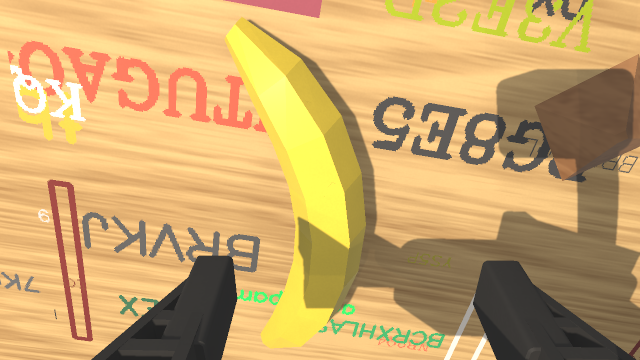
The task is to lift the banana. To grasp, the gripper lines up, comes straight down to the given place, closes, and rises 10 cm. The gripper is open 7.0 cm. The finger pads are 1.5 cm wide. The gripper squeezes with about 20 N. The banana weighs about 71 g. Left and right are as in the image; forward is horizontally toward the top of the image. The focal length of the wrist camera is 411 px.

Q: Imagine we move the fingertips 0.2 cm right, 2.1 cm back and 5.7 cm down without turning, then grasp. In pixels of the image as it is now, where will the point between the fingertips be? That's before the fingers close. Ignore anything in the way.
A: [350, 228]

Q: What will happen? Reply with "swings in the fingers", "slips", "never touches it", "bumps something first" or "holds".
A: holds

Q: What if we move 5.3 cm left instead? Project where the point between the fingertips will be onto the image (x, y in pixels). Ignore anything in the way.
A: [172, 279]

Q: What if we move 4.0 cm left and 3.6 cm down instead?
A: [241, 212]

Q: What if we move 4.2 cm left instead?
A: [211, 279]

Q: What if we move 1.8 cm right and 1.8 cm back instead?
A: [412, 325]

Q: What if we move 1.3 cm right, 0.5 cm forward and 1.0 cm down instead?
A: [398, 248]

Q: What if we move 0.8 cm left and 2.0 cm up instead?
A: [330, 335]

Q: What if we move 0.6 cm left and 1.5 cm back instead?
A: [335, 318]

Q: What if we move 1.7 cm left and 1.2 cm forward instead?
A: [297, 247]
